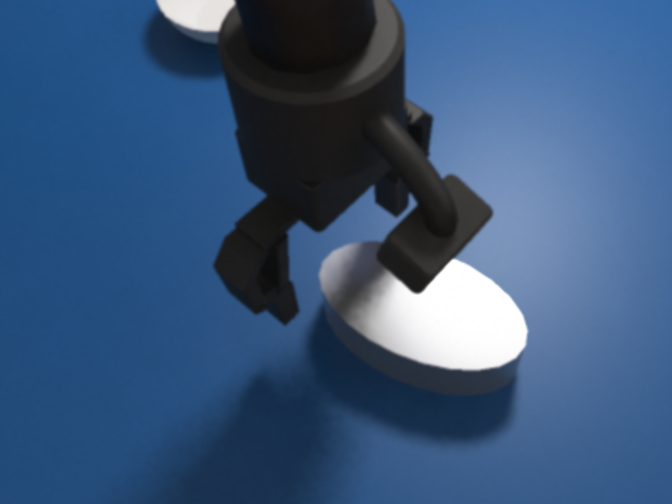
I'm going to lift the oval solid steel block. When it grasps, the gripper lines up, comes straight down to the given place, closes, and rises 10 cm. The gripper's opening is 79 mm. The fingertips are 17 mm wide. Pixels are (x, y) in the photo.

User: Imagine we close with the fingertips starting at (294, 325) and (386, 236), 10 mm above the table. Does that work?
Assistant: No
